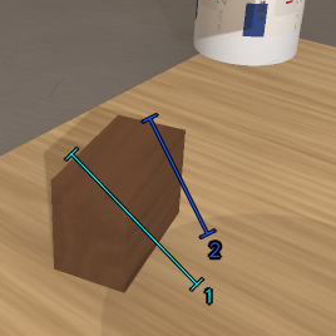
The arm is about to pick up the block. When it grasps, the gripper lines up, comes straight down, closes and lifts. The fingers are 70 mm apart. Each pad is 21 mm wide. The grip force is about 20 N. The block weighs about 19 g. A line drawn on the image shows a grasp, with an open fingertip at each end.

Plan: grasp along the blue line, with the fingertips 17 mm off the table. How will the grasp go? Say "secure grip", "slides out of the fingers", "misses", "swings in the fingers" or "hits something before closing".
slides out of the fingers
